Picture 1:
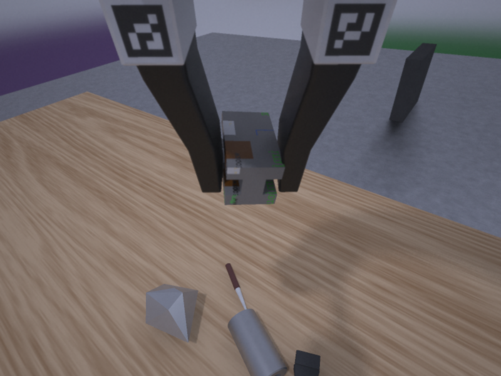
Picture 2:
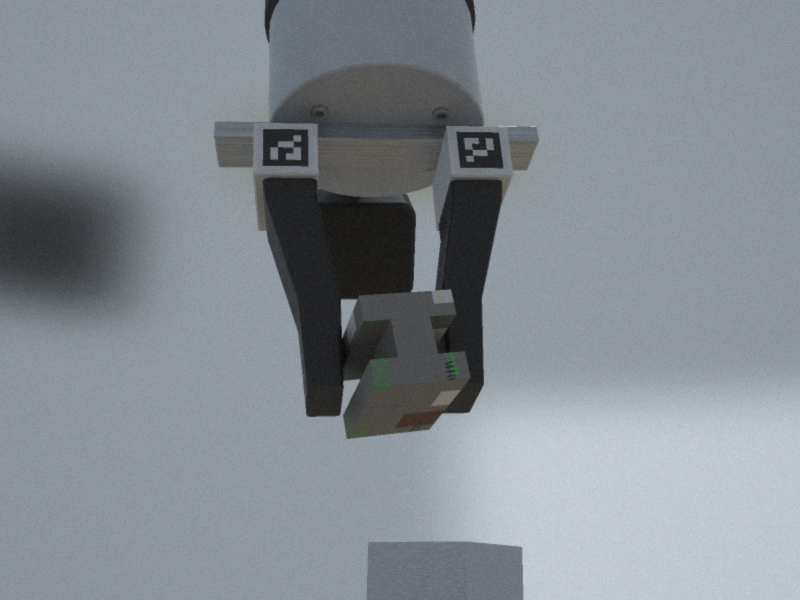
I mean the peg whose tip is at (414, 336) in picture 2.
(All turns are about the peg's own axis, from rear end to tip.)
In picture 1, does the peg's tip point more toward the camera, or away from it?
away

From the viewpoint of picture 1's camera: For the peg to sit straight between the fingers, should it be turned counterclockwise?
yes

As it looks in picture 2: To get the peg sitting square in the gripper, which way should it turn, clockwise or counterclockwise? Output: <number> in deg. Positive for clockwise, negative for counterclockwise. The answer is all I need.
7

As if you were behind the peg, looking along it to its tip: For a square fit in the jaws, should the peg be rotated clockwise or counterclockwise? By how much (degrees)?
counterclockwise, 7 degrees
